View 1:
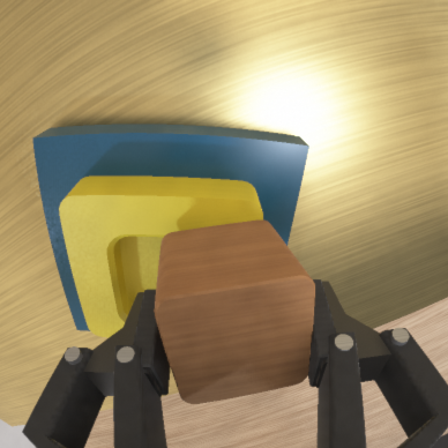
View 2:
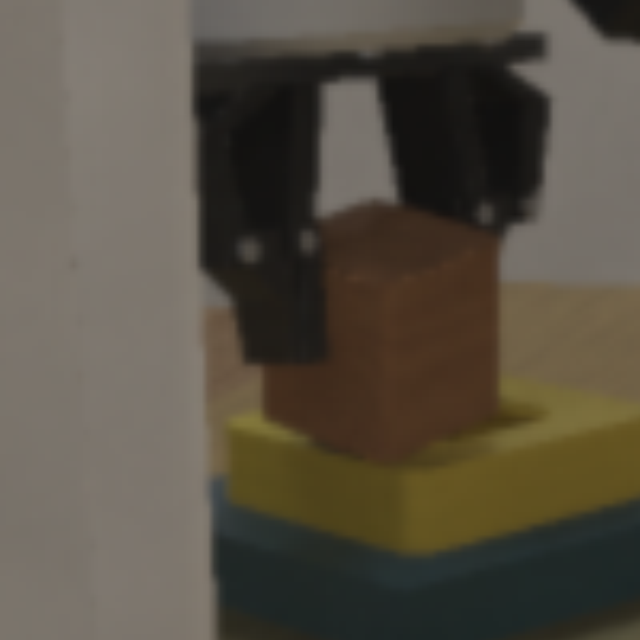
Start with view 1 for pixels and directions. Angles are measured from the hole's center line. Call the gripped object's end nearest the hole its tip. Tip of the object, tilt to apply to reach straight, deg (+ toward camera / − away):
10°
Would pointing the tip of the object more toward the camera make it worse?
No
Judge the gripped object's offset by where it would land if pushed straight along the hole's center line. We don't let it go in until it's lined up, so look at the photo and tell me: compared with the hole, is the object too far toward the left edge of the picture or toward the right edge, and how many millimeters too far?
Toward the right edge, 17.6 mm
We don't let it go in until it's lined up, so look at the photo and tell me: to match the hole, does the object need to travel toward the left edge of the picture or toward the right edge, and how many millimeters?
Toward the left edge, 17.6 mm
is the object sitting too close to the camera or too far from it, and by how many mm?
too close to the camera, 11.1 mm
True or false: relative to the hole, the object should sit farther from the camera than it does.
True
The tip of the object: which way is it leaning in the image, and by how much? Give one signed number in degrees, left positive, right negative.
4°
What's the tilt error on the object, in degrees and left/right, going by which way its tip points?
4° left
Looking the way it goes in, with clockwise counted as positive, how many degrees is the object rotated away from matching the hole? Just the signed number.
-9
